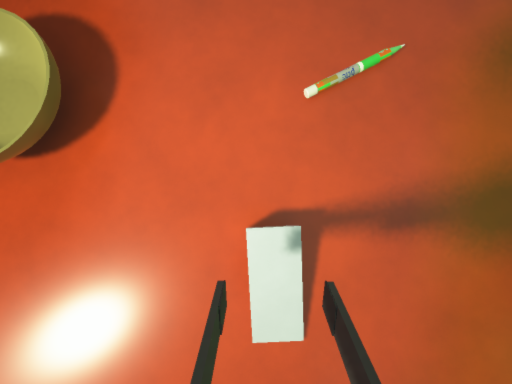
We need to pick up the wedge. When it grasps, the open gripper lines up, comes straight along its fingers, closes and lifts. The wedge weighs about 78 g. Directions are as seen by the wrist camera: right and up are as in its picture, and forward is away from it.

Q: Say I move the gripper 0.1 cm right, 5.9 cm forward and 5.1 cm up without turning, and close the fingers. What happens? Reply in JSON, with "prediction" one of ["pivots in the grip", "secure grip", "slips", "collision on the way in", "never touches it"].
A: {"prediction": "never touches it"}
